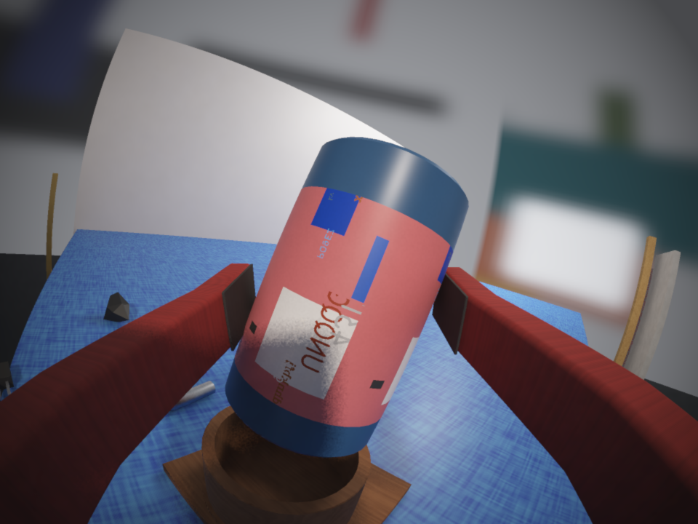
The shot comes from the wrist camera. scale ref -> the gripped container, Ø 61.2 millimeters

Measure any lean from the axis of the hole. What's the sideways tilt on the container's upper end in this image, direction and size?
Right, 12°
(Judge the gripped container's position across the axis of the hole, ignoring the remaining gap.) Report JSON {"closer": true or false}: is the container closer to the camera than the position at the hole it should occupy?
{"closer": false}
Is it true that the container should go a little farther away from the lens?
No
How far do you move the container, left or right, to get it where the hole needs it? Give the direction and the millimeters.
2 mm left
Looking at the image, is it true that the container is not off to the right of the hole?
No
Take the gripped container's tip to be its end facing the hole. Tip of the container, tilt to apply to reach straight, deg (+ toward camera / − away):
-9°
